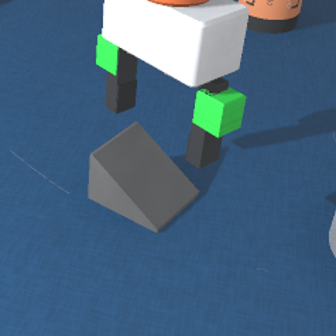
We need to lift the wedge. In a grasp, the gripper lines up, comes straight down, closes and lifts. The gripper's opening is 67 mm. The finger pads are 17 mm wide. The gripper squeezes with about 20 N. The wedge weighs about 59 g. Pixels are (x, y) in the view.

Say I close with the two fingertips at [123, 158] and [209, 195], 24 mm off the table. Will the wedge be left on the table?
Yes
